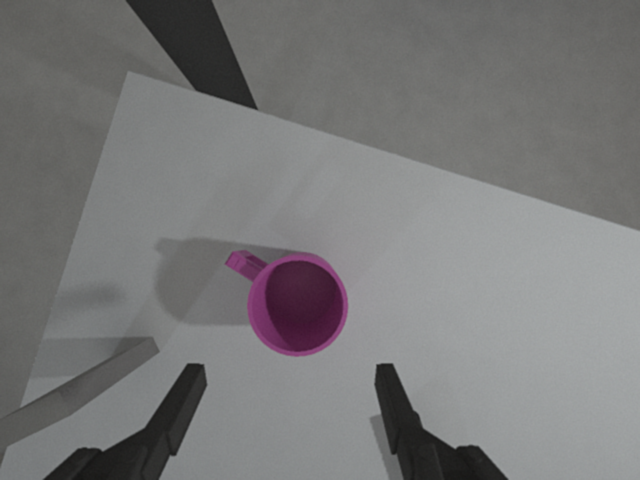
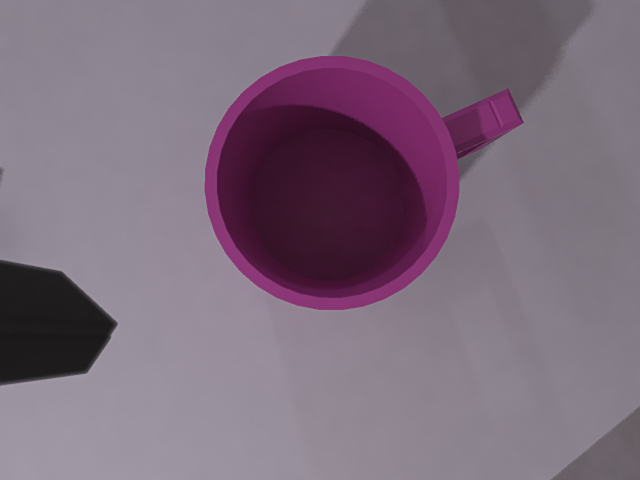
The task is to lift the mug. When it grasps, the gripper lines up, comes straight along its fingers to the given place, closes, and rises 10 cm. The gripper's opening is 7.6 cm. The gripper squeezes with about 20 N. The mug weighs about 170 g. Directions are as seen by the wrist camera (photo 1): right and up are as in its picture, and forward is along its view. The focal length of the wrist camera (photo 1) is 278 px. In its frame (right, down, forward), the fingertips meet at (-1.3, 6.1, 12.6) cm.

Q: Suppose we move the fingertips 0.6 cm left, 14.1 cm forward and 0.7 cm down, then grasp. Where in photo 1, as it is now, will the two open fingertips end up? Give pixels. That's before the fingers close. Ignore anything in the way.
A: (260, 309) and (339, 309)

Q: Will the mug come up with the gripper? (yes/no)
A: yes

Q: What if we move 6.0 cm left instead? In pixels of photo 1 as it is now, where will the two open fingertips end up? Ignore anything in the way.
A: (73, 374) and (243, 373)

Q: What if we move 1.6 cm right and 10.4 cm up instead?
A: (241, 142) and (409, 144)
